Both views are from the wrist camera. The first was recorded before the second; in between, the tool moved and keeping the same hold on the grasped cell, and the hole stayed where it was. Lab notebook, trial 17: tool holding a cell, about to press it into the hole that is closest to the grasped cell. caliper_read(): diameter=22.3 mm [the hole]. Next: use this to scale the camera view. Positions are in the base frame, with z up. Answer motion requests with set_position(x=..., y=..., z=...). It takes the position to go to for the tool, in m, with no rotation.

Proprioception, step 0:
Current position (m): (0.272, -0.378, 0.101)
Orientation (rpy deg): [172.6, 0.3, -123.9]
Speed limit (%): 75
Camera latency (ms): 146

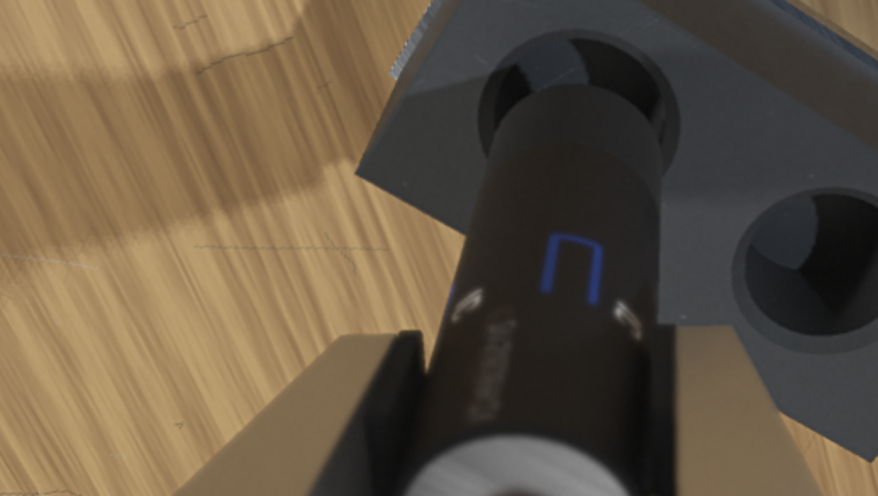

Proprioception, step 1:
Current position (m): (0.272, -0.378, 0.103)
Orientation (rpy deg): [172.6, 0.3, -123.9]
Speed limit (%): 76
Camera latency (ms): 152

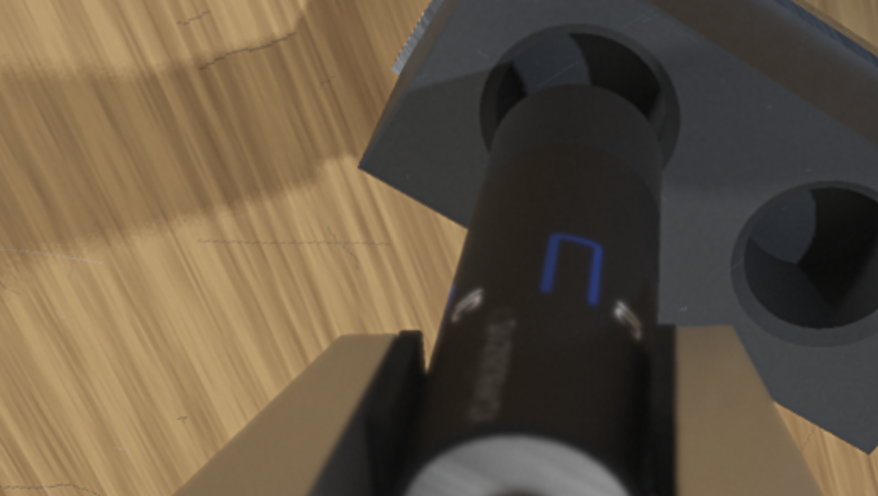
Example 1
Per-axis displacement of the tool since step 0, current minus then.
(0.000, 0.000, 0.002)
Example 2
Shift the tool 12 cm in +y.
set_position(x=0.272, y=-0.258, z=0.103)
